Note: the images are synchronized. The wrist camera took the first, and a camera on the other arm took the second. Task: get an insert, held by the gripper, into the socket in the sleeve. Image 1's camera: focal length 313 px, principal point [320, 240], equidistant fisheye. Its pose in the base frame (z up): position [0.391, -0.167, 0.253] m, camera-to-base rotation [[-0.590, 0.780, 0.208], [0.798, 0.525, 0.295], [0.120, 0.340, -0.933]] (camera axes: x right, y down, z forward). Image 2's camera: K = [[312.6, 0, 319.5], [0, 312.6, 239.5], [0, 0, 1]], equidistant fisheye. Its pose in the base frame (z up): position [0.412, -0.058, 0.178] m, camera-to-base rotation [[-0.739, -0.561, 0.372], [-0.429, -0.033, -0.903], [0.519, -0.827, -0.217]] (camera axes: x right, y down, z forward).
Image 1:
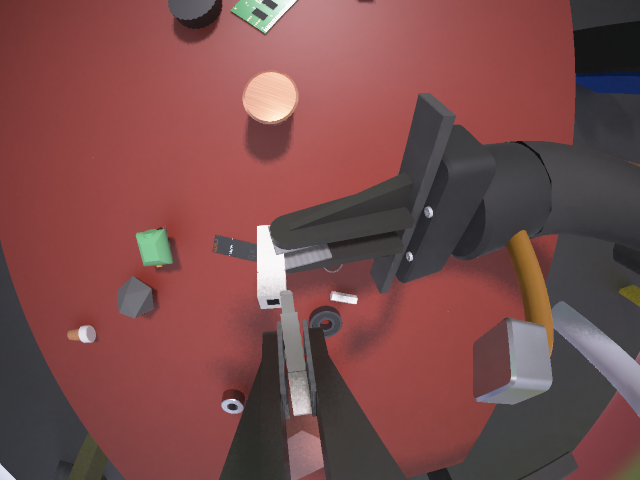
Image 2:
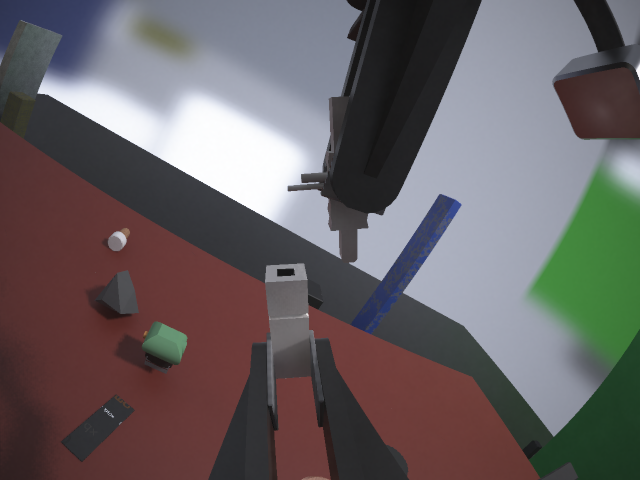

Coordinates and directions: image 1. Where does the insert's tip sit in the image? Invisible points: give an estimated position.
[285, 292]
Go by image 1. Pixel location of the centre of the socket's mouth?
[273, 302]
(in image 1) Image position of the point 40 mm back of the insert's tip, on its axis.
[302, 409]
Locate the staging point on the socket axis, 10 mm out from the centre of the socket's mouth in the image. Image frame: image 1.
[274, 325]
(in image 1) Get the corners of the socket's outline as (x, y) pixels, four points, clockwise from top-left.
[266, 299], [278, 299], [279, 304], [268, 305]
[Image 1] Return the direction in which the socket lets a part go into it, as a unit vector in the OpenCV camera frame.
[-0.12, -0.79, 0.60]
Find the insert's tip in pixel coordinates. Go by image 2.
[348, 260]
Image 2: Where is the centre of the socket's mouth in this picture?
[285, 272]
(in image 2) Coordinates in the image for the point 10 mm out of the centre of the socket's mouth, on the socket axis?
[283, 238]
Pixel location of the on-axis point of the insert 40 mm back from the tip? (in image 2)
[344, 103]
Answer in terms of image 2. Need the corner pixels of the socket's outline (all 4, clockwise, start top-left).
[277, 269], [293, 268], [294, 275], [277, 276]
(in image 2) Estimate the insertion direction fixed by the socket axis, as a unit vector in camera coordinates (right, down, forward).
[0.01, 0.95, 0.32]
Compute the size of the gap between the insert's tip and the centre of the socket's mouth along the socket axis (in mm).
4.9 mm
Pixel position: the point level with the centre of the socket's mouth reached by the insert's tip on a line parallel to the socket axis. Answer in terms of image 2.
[348, 277]
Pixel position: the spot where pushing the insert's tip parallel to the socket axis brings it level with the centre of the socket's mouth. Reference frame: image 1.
[285, 279]
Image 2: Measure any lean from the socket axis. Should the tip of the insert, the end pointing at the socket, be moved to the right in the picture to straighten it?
No
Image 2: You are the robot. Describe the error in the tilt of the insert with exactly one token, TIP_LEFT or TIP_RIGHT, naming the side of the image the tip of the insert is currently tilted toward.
TIP_RIGHT
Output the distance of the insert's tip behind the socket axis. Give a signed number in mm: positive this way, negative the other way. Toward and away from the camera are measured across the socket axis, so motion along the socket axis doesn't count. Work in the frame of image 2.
-3.9
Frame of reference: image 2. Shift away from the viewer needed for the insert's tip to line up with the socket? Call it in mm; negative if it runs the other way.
+3.9
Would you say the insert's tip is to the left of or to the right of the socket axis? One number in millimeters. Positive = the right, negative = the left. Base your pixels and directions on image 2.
+17.2
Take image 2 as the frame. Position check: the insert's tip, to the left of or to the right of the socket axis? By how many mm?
Right, 17.2 mm
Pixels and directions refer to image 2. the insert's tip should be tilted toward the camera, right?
yes
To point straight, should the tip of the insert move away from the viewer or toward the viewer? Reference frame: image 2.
toward
